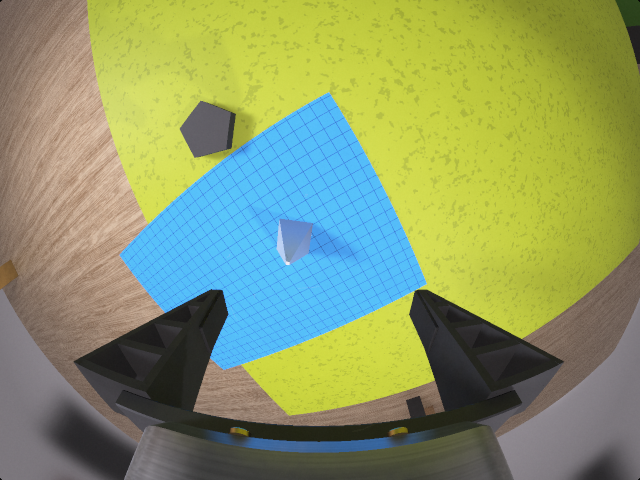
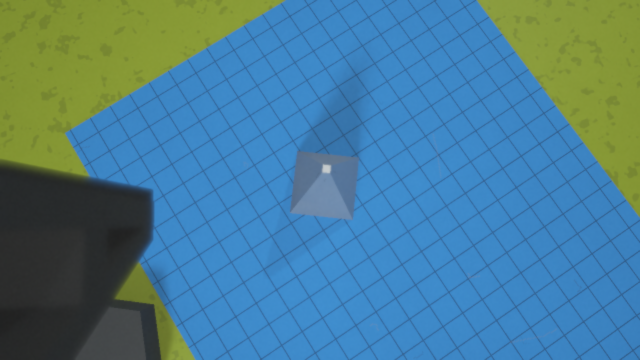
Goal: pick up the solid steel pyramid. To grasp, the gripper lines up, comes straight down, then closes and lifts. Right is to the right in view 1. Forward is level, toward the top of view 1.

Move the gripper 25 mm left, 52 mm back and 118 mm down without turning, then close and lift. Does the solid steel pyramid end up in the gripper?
No

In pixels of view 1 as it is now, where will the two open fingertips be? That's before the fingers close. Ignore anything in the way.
[250, 272] and [338, 273]
